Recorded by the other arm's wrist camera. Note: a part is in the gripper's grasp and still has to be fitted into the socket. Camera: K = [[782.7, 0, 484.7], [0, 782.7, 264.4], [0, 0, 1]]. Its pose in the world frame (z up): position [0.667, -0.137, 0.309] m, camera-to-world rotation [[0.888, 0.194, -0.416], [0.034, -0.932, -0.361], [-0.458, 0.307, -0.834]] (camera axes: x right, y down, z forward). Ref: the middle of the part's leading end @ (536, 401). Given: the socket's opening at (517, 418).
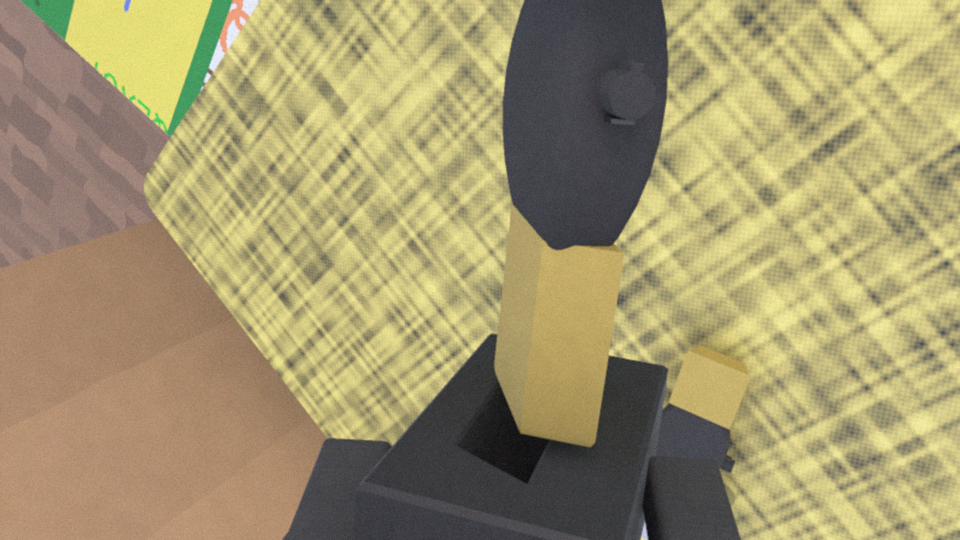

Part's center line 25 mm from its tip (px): (557, 233)

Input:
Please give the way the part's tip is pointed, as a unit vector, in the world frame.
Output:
[-0.03, -1.00, 0.08]

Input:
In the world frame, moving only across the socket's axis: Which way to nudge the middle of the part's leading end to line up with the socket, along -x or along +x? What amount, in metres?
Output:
0.002 m -x

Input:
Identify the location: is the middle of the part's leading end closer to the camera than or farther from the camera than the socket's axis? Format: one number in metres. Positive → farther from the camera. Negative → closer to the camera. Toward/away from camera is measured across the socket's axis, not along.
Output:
0.000

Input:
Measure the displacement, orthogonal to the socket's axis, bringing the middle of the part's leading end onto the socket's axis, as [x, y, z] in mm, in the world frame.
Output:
[-2.4, 0.0, 0.7]

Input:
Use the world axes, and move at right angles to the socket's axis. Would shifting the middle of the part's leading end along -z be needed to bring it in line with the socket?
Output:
No

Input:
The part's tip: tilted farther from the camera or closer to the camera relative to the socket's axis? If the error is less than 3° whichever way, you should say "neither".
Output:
neither

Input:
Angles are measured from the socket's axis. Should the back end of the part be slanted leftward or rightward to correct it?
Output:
It should be slanted leftward.

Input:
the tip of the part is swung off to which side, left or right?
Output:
left

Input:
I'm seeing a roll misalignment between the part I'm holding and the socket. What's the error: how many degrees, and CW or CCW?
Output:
28.3° CCW
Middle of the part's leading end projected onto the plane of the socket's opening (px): (534, 420)

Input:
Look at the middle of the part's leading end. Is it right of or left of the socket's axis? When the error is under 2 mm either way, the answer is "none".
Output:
Right

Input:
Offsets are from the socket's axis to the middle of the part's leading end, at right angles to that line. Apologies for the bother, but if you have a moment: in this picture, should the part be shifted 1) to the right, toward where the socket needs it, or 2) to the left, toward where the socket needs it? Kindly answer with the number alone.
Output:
2
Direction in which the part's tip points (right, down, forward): [-0.10, 0.95, 0.30]
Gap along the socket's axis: 0.003 m
